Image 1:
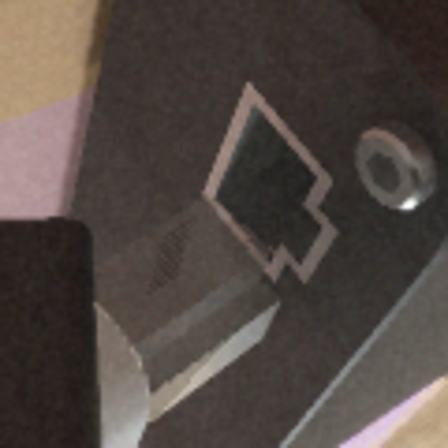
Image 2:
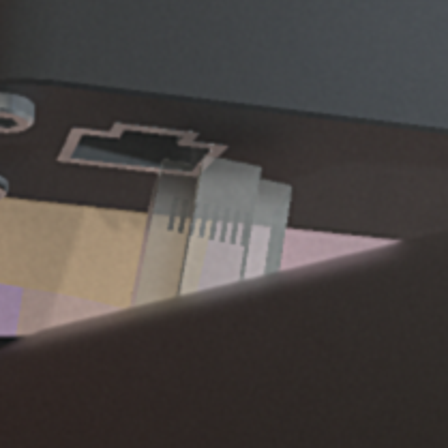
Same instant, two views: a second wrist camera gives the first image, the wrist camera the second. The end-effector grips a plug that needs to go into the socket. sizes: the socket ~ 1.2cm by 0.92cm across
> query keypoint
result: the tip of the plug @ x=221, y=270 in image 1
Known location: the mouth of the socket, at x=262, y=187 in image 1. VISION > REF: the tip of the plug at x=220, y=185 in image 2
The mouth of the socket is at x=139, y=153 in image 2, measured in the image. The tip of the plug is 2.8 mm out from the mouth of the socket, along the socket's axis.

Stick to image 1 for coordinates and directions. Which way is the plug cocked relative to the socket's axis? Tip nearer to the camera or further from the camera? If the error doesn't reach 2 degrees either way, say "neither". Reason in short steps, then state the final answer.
If it were straight, the plug would be seen about 63° from end-on
It's seen about 53° from end-on
Its back end leans 63 - 53 = 10° nearer to the camera, so its tip points further from the camera
Answer: further
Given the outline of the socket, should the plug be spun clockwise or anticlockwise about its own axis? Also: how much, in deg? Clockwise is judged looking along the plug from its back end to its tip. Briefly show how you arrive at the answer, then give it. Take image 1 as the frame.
Across its tip, its midline runs from x=180, y=234 to x=263, y=308
Matched to the socket, that would run from x=182, y=230 to x=260, y=312
So it's rolled about 7° anticlockwise
Answer: clockwise, 7 degrees
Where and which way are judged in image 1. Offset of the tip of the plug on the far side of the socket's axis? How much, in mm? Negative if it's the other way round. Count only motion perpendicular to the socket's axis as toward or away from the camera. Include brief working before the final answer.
Image 1: tip at x=221, y=270, socket at x=262, y=187
Image 2: tip at x=220, y=185, socket at x=139, y=153
Let g be the gap along the axis, d the offset away from image 1's camera, and s the offset downward in image 1
s ≈ 3.8 mm
In image 1 it looks 5.7 mm out along the axis: 0.86 g + 0.51 d - 0.01 s = 5.7
In image 2 it looks 7.6 mm across the axis (right is positive): 0.86 d + 0.51 s = 7.6
Solving: g = 2.8 mm, d = 6.6 mm
Answer: 6.6
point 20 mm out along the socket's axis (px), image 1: x=30, y=319
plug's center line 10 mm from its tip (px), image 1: x=129, y=334
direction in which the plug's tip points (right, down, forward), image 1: [0.72, -0.50, 0.48]
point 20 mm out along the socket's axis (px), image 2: x=127, y=366
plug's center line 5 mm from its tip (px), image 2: x=211, y=234
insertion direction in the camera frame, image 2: [0.07, -0.98, 0.20]
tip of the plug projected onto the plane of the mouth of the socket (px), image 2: x=221, y=157
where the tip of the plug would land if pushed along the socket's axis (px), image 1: x=249, y=254
